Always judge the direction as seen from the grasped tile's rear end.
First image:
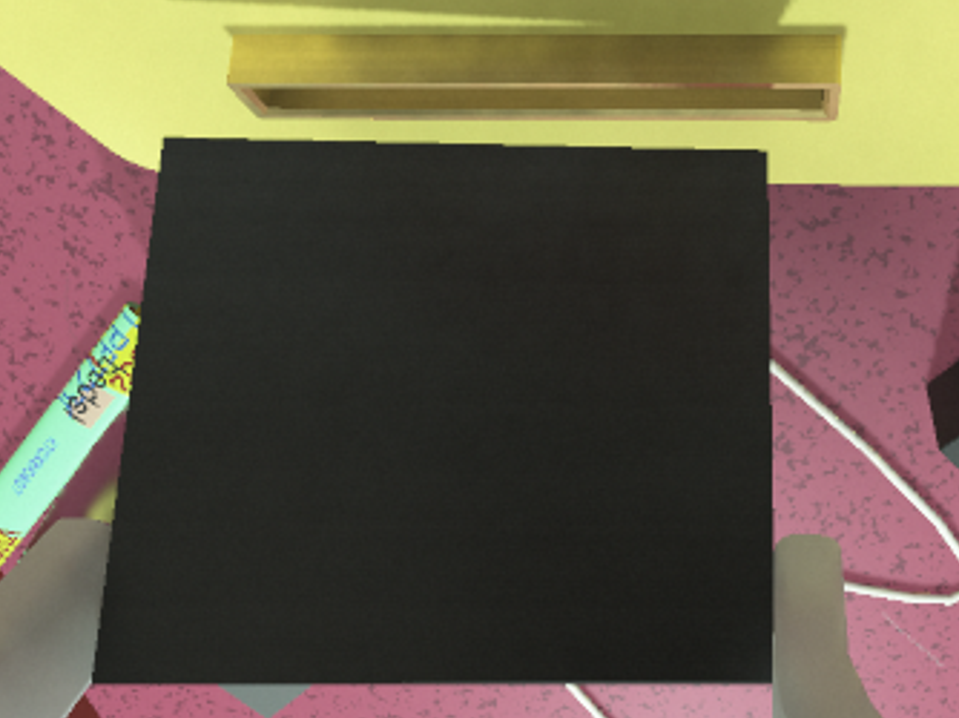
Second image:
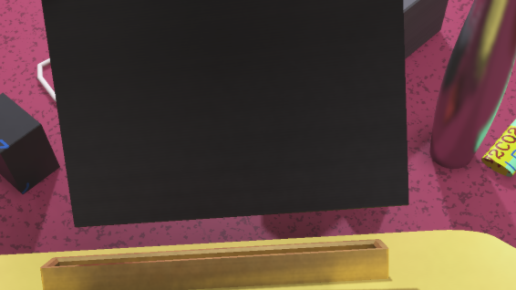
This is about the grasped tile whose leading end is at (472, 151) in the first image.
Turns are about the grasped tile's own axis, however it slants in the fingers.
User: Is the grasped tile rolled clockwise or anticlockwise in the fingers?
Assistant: clockwise
